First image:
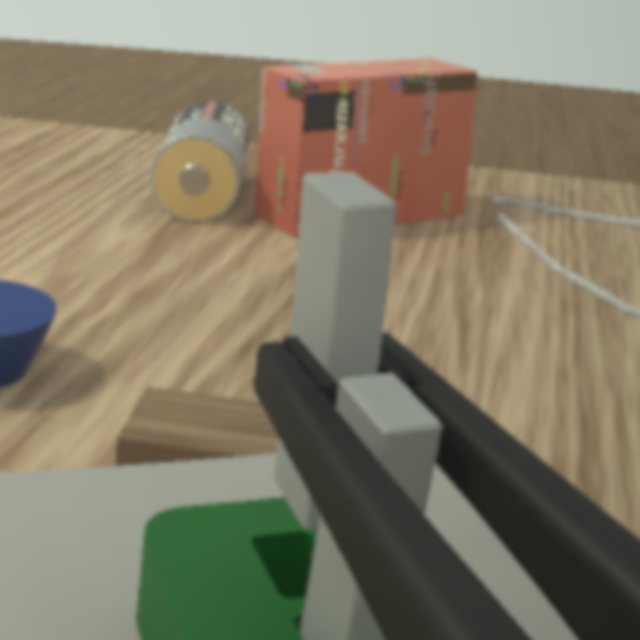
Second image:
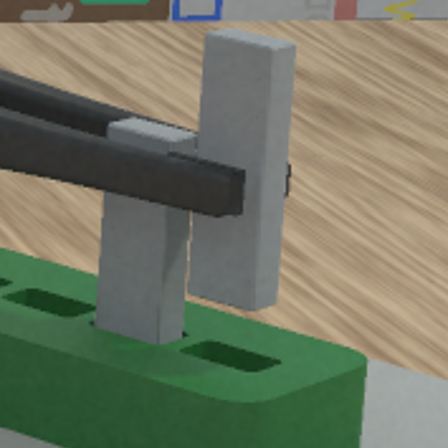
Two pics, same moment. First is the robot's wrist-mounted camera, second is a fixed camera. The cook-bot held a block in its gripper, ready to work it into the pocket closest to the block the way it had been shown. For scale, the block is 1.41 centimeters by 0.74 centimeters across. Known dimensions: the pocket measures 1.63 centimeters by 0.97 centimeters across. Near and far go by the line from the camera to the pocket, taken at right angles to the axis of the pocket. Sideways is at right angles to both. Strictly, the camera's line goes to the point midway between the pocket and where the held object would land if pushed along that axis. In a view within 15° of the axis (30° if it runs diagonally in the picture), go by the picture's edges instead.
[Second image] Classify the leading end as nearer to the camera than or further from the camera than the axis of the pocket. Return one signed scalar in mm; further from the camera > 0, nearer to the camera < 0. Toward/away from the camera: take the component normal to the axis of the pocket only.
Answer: -1
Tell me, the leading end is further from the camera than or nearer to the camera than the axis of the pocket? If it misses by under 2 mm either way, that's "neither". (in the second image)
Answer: neither
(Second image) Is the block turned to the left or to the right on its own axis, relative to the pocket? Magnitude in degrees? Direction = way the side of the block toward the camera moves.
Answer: 0 degrees
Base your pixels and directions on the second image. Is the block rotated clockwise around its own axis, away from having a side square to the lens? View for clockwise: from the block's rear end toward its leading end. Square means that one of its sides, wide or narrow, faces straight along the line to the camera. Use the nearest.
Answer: Yes
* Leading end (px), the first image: [312, 501]
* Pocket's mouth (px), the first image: [296, 563]
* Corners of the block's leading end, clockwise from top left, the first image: [275, 480], [318, 475], [351, 524], [306, 530]
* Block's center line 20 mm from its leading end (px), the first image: [330, 371]
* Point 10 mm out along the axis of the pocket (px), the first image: [306, 503]
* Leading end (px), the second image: [231, 299]
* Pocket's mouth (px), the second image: [230, 356]
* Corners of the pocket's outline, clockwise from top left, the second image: [174, 350], [209, 339], [286, 361], [252, 373]
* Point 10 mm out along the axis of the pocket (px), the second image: [234, 299]
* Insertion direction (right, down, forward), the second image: [-0.08, 0.96, 0.26]
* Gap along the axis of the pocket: 10 mm
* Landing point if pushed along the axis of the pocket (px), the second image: [227, 357]
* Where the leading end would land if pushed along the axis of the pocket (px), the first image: [302, 562]
